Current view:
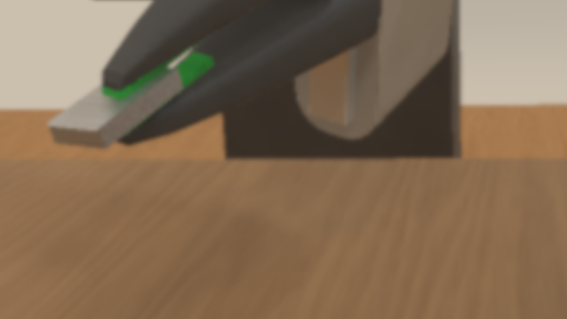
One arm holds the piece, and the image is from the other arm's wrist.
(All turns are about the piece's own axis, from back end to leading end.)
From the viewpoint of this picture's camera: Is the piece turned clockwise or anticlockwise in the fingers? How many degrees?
13° anticlockwise

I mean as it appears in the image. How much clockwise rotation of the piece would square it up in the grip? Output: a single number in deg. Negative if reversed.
13

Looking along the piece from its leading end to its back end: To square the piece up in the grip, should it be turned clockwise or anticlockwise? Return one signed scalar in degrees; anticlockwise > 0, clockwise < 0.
-13

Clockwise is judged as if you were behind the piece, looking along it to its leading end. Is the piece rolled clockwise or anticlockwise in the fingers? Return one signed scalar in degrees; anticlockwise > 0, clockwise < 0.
-13
